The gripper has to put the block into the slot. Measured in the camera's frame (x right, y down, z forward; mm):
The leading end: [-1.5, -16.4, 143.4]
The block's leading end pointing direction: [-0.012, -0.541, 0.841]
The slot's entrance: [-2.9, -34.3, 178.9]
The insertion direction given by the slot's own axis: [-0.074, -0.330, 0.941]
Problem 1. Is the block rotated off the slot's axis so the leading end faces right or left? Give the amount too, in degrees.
3° right

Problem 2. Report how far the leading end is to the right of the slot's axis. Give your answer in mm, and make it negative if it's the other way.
-2

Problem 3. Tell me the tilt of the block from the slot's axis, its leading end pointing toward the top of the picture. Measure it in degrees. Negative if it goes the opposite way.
13

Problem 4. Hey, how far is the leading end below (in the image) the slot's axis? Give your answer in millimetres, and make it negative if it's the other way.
5
